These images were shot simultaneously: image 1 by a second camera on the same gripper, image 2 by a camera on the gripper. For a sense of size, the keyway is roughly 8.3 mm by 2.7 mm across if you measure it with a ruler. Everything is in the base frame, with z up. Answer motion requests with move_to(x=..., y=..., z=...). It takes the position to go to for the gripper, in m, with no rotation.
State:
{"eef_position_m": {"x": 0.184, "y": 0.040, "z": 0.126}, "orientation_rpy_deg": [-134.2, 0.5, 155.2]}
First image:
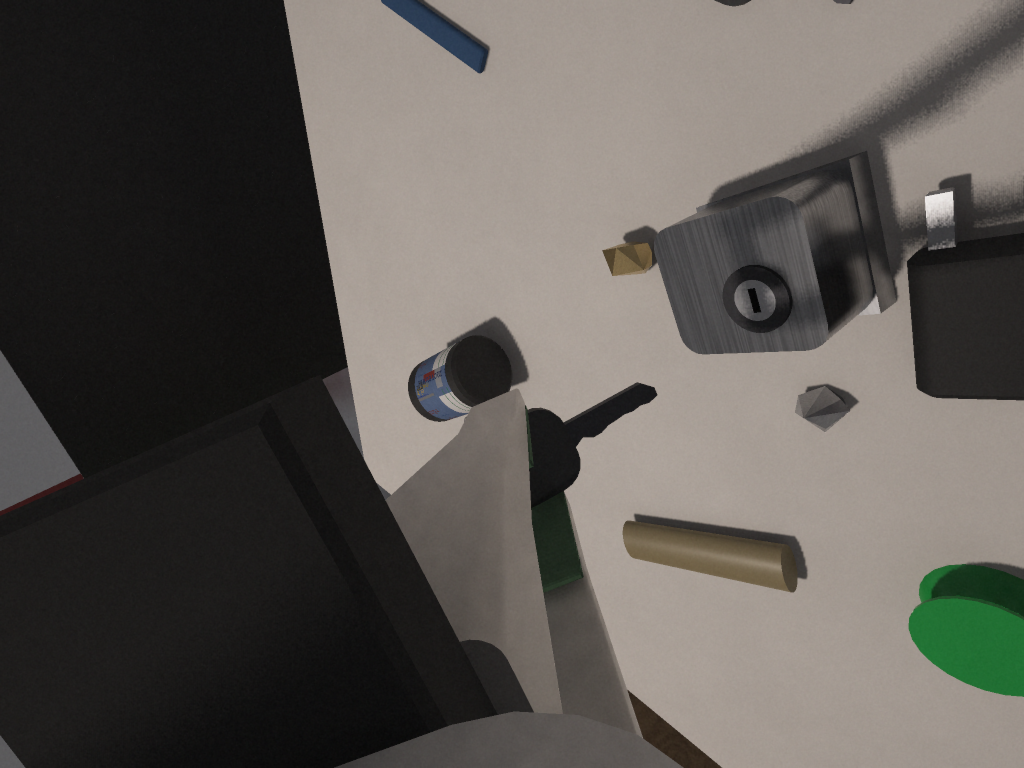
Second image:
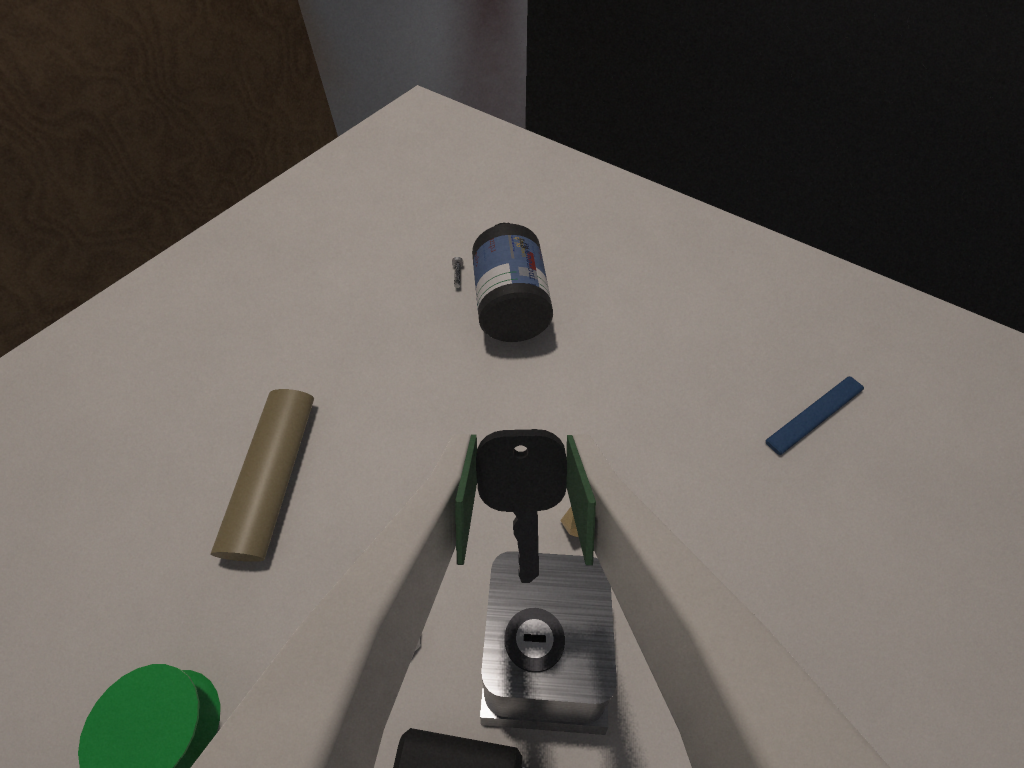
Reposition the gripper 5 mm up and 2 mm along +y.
move_to(x=0.184, y=0.042, z=0.131)
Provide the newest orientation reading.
[-134.2, 0.5, 155.2]
